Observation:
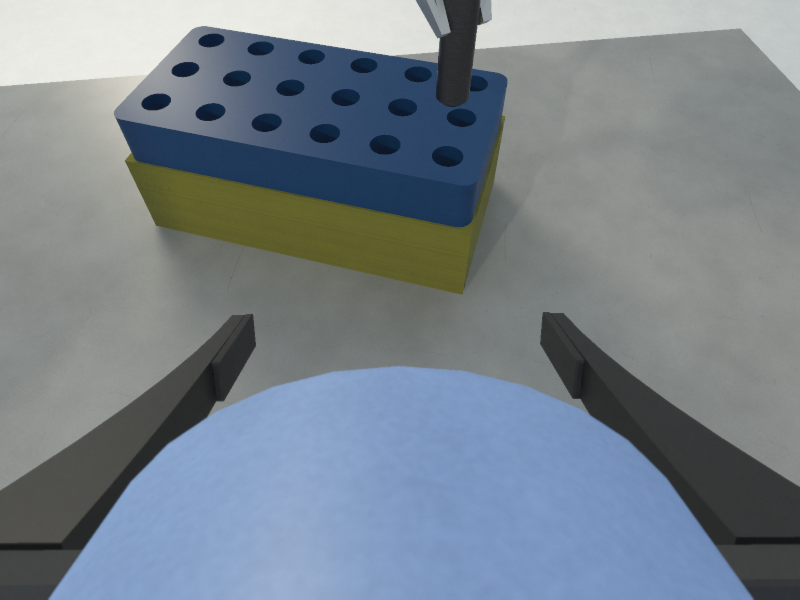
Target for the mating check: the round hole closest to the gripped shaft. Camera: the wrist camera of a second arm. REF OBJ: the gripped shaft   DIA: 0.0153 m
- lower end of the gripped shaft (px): (451, 99)
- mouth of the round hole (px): (447, 156)
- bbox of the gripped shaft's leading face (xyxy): [439, 92, 464, 106]
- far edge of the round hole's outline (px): (448, 146)
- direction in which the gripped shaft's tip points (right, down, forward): [-0.01, 0.59, 0.81]
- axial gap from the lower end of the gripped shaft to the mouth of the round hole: 30 mm
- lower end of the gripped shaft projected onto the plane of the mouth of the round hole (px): (447, 151)
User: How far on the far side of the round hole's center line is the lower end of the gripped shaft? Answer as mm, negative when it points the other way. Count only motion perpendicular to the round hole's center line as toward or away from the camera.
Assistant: 4
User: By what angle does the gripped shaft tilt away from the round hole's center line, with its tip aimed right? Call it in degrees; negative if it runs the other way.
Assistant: -0.4
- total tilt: 0.8 degrees
